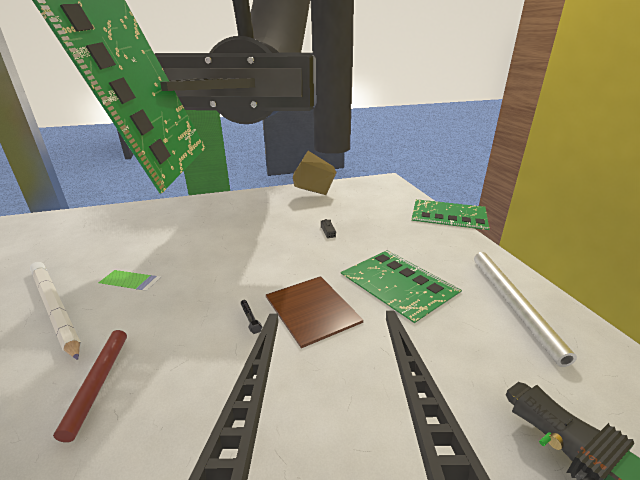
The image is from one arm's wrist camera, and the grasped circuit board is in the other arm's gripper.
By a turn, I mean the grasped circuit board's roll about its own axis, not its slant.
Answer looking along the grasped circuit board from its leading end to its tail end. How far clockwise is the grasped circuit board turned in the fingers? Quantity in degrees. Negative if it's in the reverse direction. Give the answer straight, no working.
-19
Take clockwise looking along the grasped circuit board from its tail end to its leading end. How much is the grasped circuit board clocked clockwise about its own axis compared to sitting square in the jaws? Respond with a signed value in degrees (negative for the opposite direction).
+19
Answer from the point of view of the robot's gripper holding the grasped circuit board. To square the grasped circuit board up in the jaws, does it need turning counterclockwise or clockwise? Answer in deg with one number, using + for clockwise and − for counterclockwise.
-19
